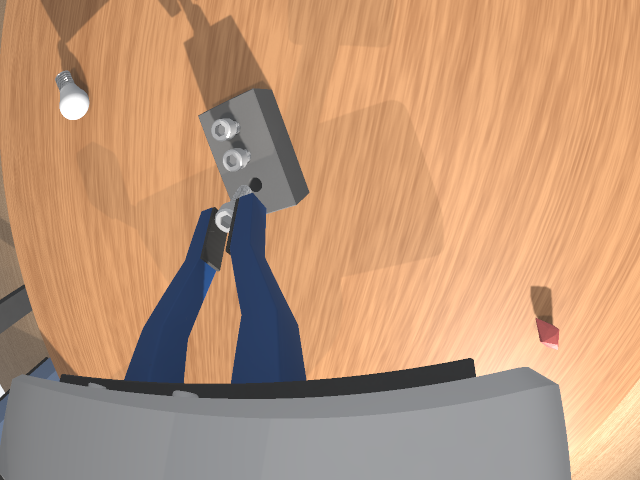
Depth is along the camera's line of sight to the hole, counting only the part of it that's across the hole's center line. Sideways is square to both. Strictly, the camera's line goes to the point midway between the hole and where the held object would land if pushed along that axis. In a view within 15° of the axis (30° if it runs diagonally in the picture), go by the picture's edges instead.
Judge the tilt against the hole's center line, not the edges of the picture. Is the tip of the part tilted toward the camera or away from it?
away

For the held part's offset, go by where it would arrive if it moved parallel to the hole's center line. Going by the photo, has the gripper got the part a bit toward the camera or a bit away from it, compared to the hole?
A bit toward the camera, 1.7 mm.

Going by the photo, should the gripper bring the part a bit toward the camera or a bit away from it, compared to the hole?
A bit away from the camera, 1.7 mm.

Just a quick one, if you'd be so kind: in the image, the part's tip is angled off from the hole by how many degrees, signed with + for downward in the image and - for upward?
-12.9°
